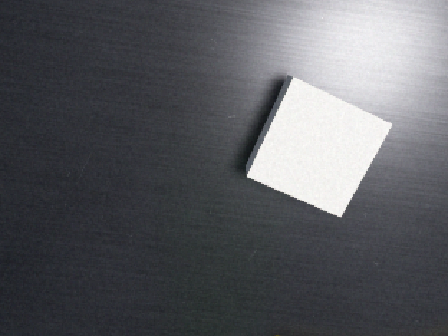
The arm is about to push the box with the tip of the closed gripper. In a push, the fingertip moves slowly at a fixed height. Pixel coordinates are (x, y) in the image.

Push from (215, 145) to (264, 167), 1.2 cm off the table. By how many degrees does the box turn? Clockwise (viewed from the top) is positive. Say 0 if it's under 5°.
-14
